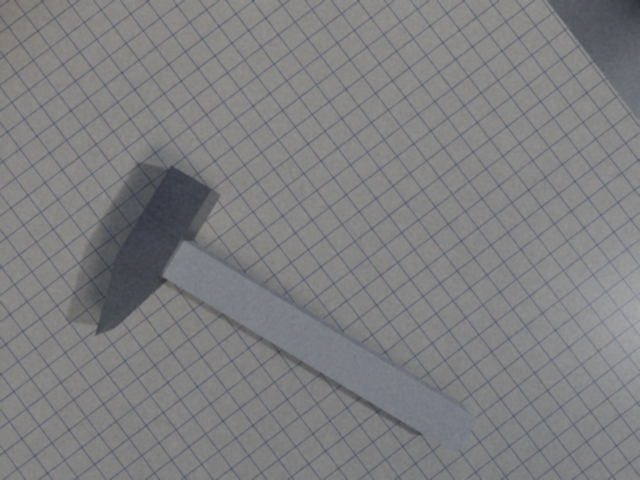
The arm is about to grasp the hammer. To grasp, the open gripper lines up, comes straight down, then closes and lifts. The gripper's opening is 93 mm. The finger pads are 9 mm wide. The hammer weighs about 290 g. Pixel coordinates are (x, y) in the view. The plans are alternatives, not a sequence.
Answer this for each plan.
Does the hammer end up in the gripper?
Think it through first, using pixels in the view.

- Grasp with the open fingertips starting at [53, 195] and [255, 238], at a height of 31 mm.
Way in: clear.
Between the pads: nothing. They close 9 mm short of it.
Answer: No

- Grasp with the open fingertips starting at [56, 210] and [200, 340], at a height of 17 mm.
Way in: clear.
The fingers overlap it by 5 mm from their tips.
Width at the pads: 20 mm
Once gripped, the pads press on it about 15° from head-on.
Weight: about 290 g
Center of mass: [178, 252], 24 mm horizontally from the middle of where it's gripped
The pads can hold that.
Answer: Yes
